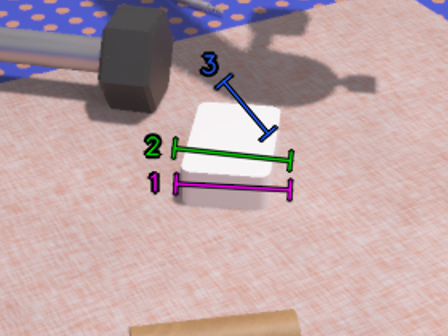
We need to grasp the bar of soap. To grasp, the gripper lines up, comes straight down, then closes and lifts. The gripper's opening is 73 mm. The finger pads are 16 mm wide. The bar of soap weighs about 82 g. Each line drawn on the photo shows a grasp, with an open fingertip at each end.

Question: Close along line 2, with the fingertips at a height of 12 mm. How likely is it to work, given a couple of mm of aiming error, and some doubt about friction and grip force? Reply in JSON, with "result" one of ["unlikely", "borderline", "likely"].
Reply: {"result": "likely"}
